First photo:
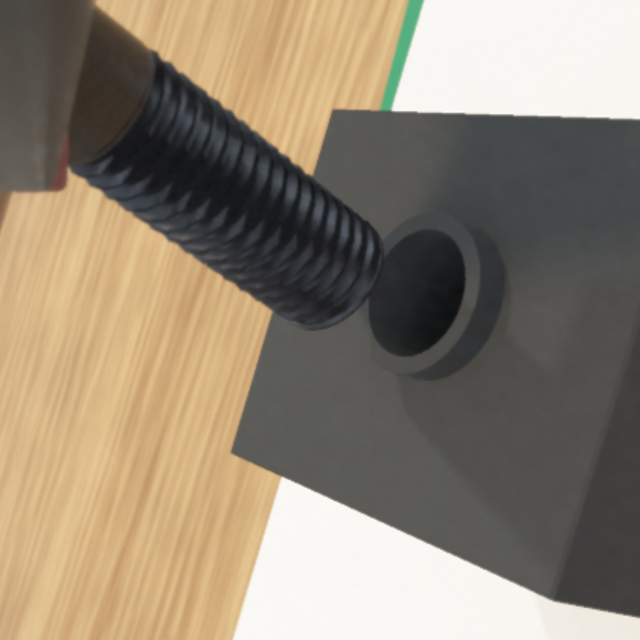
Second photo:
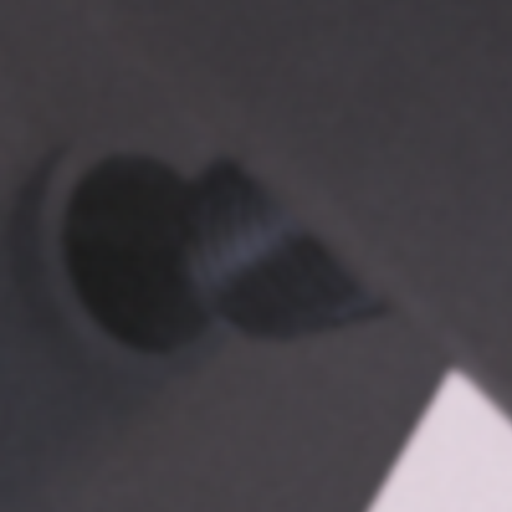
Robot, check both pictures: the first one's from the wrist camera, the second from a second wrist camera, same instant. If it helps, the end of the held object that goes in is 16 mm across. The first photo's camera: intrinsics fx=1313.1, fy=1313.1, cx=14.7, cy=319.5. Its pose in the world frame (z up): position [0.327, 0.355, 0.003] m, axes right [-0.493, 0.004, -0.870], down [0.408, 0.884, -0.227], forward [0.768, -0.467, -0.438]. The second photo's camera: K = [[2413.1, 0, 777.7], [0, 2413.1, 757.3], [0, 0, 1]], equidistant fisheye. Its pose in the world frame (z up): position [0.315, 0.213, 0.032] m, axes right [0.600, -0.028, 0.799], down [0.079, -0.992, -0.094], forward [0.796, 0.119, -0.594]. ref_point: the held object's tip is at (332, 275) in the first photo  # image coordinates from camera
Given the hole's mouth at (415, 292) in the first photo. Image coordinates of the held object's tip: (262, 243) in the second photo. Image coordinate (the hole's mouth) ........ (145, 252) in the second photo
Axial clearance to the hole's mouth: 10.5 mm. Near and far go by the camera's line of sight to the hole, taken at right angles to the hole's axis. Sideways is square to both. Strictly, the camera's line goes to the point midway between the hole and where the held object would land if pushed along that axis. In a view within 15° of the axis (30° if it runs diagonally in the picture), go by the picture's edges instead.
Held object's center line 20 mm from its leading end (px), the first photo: (228, 198)
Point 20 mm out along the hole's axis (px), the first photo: (290, 252)
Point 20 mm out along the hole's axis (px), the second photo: (315, 187)
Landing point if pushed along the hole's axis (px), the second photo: (176, 274)
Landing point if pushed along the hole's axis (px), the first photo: (395, 295)

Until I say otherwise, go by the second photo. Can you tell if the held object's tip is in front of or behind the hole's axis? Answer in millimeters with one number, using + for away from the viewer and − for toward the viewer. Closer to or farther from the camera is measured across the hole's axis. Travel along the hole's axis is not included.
2.3

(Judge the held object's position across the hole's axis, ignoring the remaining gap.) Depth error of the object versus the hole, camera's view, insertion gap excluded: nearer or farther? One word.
farther

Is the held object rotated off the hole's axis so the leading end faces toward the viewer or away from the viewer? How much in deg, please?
15.2 deg away

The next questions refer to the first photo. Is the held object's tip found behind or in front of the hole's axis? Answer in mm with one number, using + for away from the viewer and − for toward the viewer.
3.2

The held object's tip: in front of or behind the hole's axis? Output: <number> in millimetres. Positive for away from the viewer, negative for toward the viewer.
3.2
